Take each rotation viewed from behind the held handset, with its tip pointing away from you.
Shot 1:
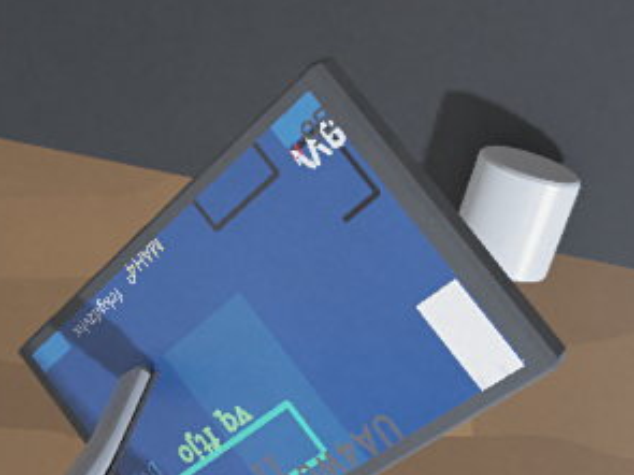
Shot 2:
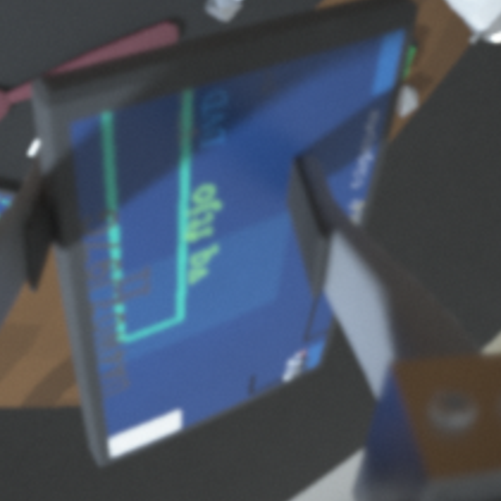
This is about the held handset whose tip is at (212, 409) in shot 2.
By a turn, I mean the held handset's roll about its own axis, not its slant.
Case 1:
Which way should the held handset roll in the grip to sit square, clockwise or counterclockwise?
Clockwise
